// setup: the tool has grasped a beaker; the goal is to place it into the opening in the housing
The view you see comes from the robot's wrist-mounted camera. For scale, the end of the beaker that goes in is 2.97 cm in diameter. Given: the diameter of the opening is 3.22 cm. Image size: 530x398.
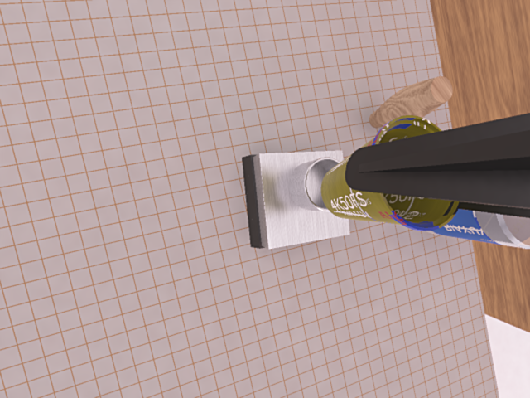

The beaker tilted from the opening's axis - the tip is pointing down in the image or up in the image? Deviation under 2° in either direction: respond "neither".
down

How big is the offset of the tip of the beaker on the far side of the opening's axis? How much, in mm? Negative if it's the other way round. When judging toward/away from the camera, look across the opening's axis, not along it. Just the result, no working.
-4

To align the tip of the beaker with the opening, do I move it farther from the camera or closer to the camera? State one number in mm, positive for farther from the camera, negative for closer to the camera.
4
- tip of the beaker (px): [344, 192]
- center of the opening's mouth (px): [328, 184]
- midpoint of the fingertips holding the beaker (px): [390, 179]
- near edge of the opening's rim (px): [306, 185]
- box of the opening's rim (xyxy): [306, 159, 349, 209]
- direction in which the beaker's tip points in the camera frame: [-0.31, 0.14, 0.94]
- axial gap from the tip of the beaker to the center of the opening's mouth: 20 mm
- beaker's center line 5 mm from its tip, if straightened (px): [350, 191]
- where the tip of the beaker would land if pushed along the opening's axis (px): [323, 193]
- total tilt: 8°
